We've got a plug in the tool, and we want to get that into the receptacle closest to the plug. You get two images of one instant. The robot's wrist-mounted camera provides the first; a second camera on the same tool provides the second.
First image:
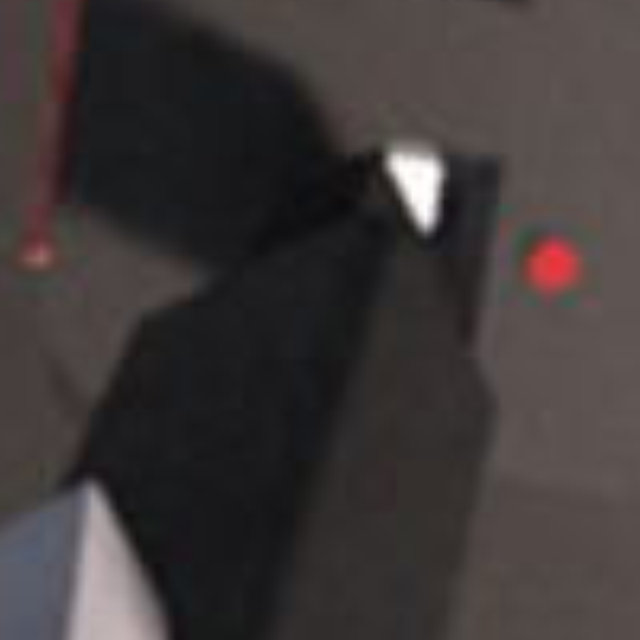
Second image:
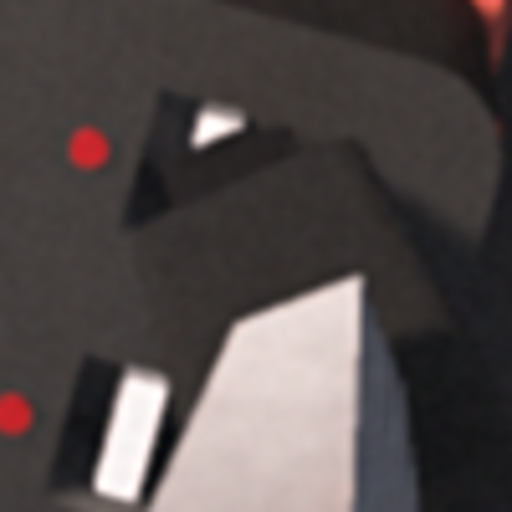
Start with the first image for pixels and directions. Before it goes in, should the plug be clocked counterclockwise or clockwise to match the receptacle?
clockwise
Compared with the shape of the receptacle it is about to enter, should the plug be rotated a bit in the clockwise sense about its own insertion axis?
Yes
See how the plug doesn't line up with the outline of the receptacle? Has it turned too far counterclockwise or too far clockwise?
counterclockwise
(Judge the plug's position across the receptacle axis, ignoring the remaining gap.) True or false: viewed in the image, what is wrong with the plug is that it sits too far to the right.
False
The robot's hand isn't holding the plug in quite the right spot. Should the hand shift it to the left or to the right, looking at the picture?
It should shift it to the right.
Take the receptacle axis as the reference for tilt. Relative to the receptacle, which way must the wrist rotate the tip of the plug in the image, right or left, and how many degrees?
Left, 10 degrees
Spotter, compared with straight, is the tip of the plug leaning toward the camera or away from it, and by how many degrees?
Toward the camera, 2°
